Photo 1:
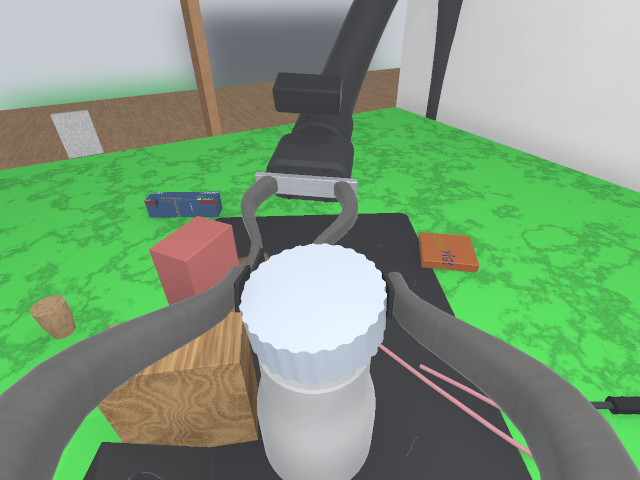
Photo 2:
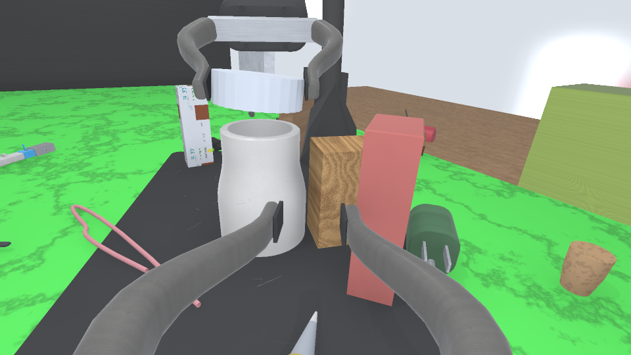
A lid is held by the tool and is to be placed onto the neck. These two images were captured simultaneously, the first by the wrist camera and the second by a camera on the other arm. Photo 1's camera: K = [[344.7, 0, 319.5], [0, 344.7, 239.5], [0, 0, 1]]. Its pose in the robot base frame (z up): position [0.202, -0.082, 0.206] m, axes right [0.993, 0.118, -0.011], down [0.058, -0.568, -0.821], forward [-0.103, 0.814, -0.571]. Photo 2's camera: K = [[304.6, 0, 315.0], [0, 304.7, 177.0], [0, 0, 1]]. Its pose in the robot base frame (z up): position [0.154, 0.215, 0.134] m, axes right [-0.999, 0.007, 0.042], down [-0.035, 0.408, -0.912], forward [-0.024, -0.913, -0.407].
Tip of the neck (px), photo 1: (314, 338)
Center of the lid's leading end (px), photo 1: (317, 320)
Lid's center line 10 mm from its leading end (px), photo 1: (314, 305)
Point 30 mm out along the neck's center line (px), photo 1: (313, 289)
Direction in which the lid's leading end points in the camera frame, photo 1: [0.09, 0.78, 0.61]
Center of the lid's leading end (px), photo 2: (257, 105)
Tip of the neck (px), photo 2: (260, 127)
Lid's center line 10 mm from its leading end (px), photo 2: (258, 89)
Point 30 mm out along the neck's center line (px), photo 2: (259, 80)
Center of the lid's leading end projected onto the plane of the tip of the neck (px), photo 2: (258, 126)
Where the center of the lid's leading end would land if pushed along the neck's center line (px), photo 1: (317, 342)

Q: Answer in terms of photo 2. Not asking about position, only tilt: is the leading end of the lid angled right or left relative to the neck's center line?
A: Left

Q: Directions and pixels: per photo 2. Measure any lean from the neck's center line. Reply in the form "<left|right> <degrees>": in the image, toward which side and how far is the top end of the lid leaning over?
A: right 5

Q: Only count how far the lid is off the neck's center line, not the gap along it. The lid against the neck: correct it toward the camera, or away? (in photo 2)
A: toward the camera

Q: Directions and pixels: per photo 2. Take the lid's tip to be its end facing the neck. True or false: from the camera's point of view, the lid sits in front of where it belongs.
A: False

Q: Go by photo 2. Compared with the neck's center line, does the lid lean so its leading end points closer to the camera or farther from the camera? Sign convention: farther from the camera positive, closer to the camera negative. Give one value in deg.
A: -3

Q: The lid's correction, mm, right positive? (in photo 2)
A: 1 mm

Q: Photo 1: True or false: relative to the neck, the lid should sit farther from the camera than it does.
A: True

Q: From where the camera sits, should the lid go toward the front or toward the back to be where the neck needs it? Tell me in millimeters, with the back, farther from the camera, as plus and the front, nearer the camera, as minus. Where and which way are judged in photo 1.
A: +2 mm
